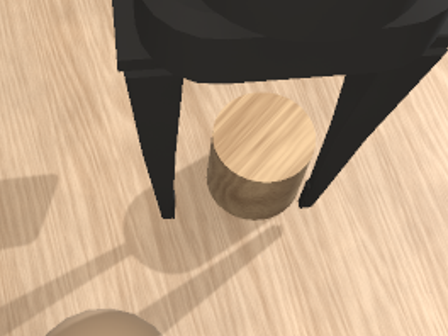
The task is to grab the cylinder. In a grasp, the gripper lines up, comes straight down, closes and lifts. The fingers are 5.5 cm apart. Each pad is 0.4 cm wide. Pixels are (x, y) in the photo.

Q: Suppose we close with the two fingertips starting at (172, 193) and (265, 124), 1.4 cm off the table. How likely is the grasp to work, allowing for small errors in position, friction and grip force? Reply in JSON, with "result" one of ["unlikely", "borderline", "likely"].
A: {"result": "unlikely"}
